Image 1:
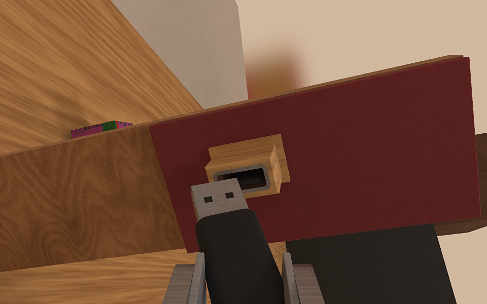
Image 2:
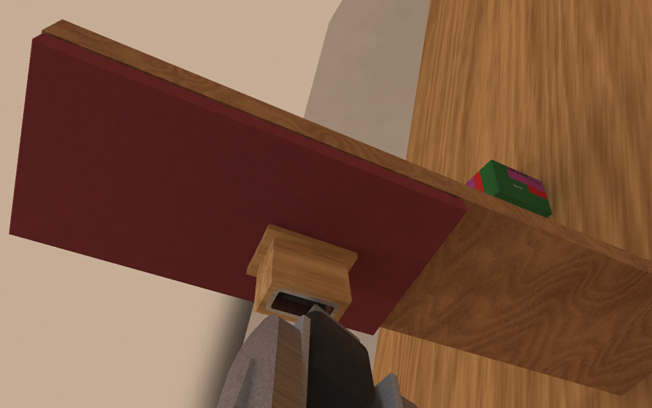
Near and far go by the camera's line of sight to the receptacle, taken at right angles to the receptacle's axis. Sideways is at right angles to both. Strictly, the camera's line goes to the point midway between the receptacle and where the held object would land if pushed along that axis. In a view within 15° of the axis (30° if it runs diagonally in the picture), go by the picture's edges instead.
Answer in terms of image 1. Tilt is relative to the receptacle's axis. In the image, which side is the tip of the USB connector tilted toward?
Left
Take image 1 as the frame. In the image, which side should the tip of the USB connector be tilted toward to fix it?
Right
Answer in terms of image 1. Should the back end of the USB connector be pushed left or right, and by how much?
Left, 34°
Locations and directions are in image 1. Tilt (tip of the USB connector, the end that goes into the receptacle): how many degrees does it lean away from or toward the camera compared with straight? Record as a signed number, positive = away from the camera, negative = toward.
-10°
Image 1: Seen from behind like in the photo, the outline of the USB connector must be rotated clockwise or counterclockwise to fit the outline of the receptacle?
counterclockwise
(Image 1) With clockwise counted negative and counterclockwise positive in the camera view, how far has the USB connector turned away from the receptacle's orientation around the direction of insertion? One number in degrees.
-14°
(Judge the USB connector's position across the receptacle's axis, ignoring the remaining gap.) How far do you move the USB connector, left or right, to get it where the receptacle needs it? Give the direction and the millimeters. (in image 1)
5 mm right
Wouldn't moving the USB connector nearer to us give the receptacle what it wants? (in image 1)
Yes
